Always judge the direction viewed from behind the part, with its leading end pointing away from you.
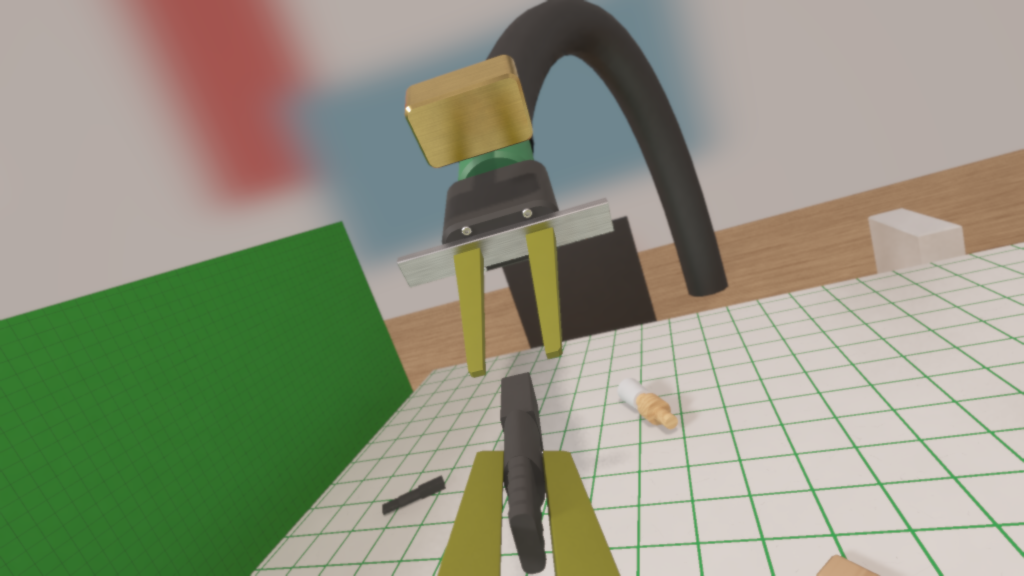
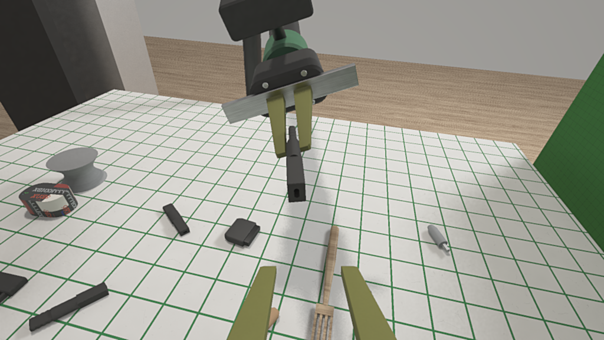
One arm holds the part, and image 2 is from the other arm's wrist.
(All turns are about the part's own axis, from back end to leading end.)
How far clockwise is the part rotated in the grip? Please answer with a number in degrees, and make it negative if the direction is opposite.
-14

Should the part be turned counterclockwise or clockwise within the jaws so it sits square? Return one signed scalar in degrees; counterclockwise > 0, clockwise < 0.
-14
